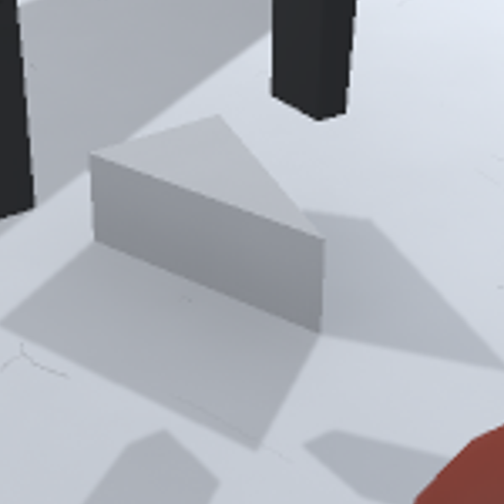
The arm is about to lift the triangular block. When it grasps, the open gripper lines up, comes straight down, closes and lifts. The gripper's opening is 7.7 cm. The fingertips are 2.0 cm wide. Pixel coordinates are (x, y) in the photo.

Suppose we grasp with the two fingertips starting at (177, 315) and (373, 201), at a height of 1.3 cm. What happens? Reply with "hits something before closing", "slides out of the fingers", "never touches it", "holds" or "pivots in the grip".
holds
